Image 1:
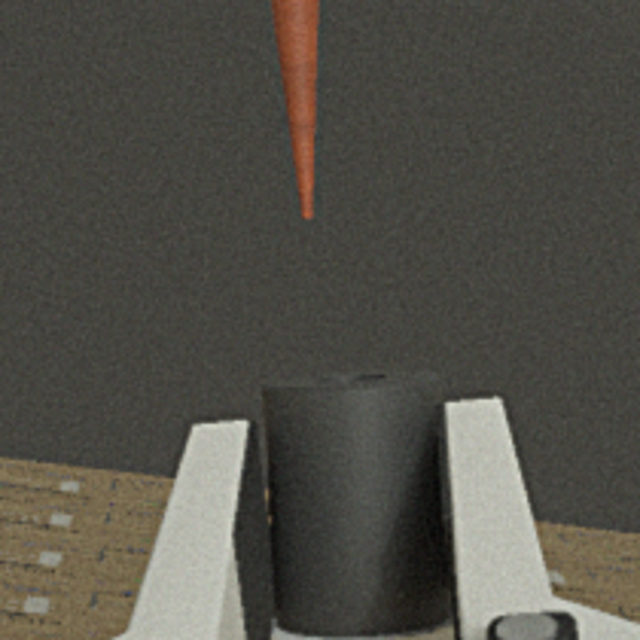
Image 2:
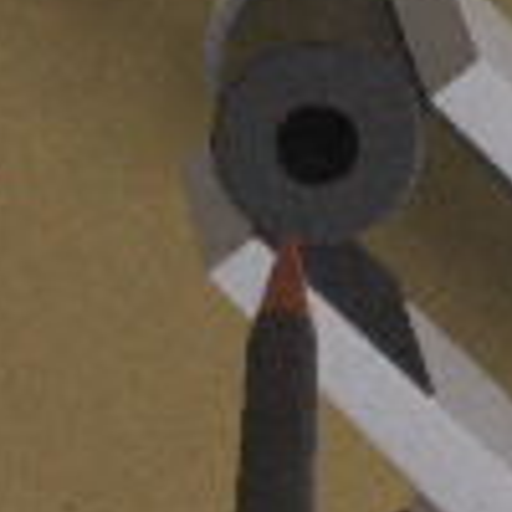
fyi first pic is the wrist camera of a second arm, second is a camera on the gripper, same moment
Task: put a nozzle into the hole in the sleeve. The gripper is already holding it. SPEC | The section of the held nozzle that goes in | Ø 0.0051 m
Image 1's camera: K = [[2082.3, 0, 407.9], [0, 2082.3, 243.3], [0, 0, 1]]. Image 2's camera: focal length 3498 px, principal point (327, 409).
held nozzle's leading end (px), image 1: (307, 217)
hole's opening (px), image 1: (350, 378)
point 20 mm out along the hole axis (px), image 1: (338, 179)
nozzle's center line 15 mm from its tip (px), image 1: (298, 67)
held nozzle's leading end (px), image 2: (287, 237)
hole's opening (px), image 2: (316, 145)
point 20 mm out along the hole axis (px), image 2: (314, 221)
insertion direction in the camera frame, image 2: [0.01, -0.37, 0.93]
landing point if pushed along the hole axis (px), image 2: (290, 174)
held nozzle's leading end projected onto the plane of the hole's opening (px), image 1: (316, 380)
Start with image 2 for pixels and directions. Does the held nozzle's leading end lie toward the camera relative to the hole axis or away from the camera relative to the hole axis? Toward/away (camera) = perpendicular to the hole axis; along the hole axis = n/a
away
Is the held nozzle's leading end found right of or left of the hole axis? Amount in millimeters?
left, 2 mm
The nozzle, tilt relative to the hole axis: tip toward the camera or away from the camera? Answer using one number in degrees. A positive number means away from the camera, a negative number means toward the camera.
0
